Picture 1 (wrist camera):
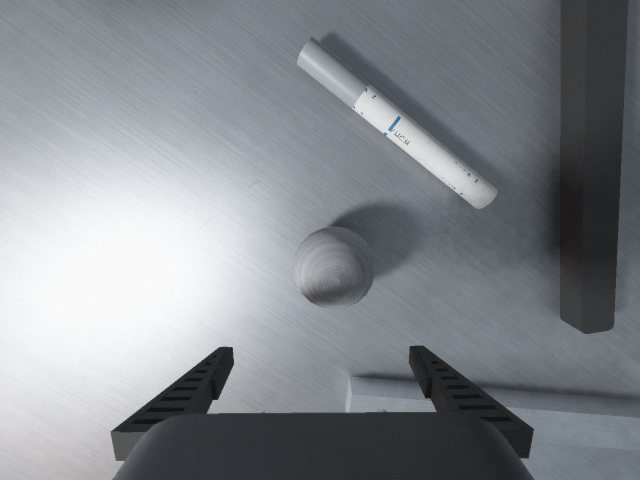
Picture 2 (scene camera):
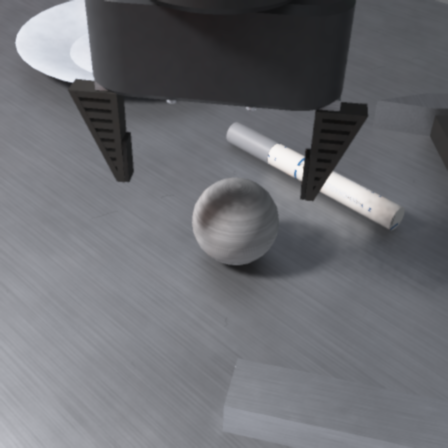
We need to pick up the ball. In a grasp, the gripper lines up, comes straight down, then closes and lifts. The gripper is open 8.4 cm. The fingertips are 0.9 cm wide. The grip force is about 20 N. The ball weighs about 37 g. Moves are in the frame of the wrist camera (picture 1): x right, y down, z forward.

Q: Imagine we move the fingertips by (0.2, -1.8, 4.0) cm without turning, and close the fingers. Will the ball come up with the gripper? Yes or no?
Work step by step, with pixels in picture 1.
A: Open fingertips: (255, 300) and (392, 299)
Their height above the table: 2.6 cm
Way in: clear.
The fingers overlap it by 1.7 cm from their tips.
They only catch its edge, so the first finger pushes it aside.
Answer: No
